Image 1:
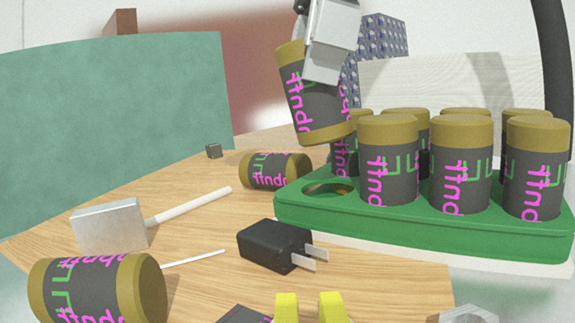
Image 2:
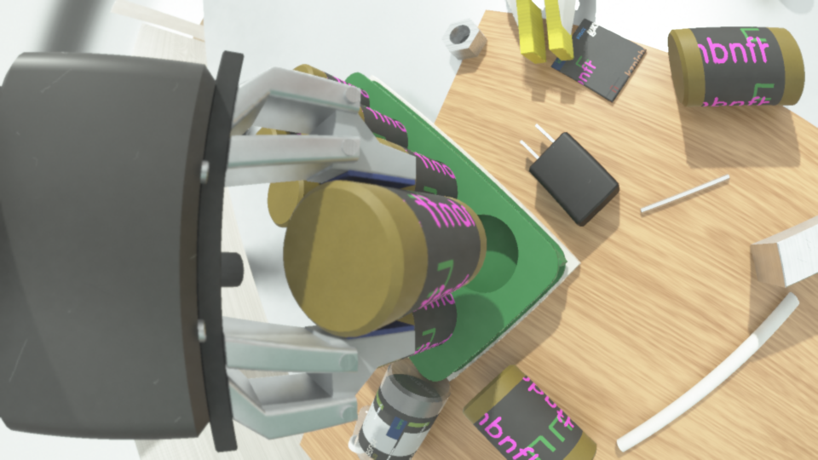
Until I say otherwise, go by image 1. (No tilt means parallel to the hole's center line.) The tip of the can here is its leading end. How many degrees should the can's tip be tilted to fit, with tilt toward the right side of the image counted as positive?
-9°
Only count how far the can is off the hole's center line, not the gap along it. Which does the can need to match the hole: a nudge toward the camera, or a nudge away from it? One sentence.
It needs a nudge away from the camera.
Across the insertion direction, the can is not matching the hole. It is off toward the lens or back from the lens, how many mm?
Toward the lens, 4 mm.
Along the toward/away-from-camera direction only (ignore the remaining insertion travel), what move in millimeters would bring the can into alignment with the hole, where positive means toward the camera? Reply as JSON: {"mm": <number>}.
{"mm": -4}
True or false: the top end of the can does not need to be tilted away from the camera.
True
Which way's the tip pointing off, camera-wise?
Toward the camera.
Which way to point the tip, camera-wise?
Away from the camera.
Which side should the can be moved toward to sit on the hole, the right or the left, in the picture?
left
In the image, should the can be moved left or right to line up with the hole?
Left
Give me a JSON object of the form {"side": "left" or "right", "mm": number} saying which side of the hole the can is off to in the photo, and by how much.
{"side": "right", "mm": 2}
